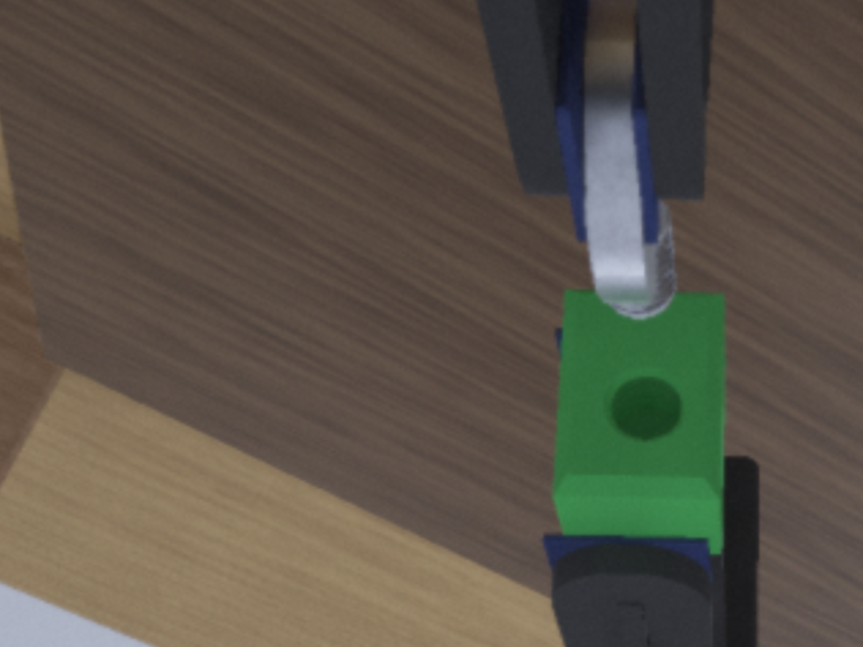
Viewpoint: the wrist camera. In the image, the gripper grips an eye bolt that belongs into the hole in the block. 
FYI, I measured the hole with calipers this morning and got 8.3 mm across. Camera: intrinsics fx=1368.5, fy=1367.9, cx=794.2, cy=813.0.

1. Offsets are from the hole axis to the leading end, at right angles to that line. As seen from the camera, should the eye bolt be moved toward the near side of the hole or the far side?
near

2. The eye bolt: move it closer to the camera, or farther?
Closer

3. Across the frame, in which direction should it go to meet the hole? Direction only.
left

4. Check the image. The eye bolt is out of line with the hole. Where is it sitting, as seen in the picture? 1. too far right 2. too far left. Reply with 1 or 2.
1

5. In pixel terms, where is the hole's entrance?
(645, 403)

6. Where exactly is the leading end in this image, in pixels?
(639, 288)

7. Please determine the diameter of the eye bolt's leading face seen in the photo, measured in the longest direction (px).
72

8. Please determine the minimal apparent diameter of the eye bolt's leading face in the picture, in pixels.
61

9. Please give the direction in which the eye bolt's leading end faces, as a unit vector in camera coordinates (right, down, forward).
[-0.04, 0.26, 0.96]

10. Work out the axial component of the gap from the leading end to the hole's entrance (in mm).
15

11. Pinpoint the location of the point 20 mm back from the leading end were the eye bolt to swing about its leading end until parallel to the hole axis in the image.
(623, 151)

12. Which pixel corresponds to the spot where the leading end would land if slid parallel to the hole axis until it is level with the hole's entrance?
(648, 366)

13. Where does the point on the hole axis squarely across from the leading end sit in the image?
(636, 327)
